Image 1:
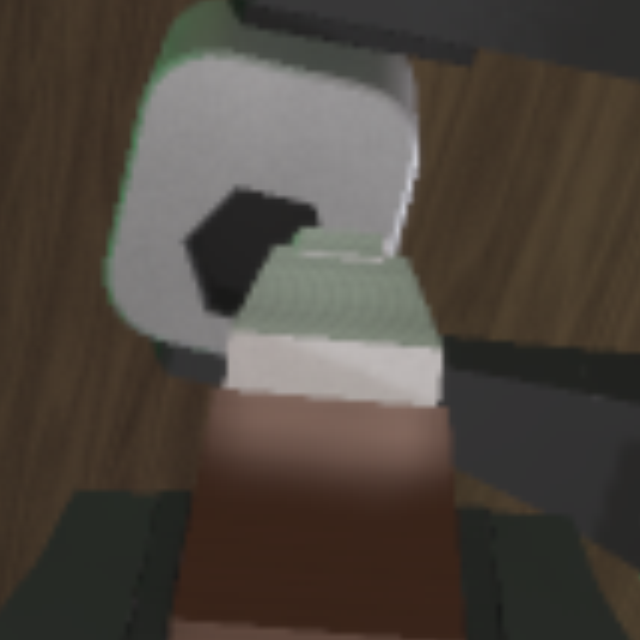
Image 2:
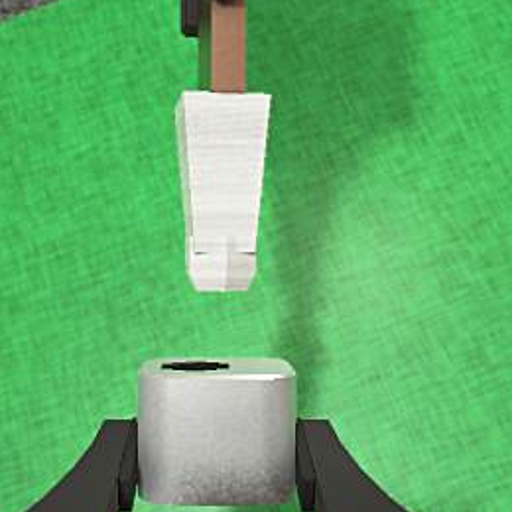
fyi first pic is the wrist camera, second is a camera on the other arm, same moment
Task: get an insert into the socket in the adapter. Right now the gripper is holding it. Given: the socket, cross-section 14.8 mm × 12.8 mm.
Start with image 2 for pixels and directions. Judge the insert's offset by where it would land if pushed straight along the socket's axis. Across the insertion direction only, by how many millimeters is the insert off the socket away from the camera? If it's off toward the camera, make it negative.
-7.1 mm

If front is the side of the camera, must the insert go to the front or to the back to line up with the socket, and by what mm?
To the back, 7.1 mm.

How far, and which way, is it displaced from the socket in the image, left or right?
4.9 mm right
